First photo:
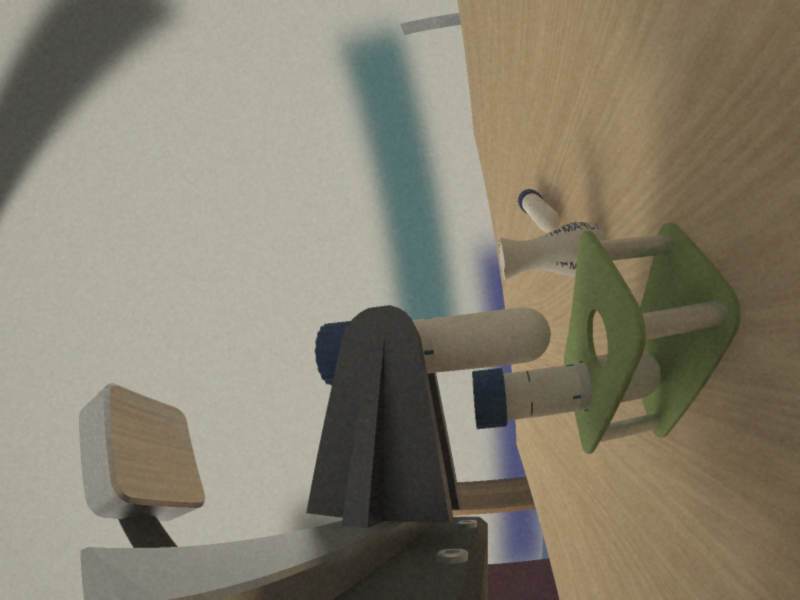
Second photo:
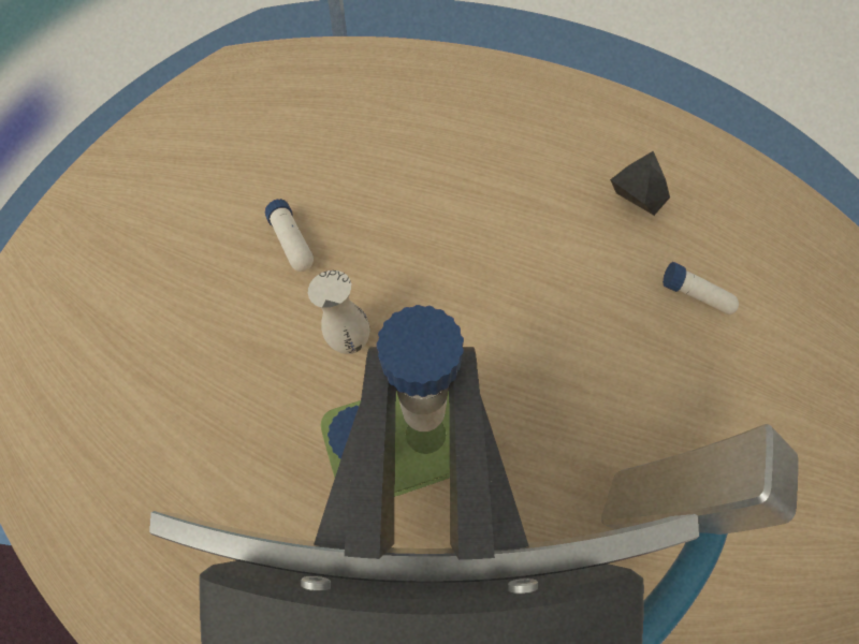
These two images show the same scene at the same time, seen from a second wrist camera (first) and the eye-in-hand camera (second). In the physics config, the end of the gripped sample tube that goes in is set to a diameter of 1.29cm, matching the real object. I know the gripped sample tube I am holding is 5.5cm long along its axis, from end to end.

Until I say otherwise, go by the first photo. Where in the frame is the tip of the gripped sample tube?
(549, 331)
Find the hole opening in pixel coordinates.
(596, 339)
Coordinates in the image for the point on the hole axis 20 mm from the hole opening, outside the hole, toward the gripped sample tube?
(514, 351)
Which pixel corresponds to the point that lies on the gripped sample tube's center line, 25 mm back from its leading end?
(444, 344)
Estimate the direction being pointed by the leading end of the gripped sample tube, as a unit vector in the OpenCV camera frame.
[0.97, -0.12, -0.22]
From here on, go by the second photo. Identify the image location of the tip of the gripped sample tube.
(424, 415)
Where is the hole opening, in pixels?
(425, 434)
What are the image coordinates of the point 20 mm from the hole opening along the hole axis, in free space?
(425, 420)
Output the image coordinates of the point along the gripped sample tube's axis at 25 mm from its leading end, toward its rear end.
(422, 392)
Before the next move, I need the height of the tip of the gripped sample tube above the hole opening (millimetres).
10.9
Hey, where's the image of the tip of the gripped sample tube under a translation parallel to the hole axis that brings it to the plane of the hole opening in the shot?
(424, 423)
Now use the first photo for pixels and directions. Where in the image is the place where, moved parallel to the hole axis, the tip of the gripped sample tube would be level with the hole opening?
(592, 325)
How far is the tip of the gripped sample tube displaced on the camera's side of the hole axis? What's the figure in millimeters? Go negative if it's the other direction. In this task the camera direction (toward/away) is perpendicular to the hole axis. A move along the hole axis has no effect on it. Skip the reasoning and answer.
-1.7
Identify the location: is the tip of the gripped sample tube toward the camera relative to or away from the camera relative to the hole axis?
Away
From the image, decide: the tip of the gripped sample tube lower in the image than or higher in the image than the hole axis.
Higher
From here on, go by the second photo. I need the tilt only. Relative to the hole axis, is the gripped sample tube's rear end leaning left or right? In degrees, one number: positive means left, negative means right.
0
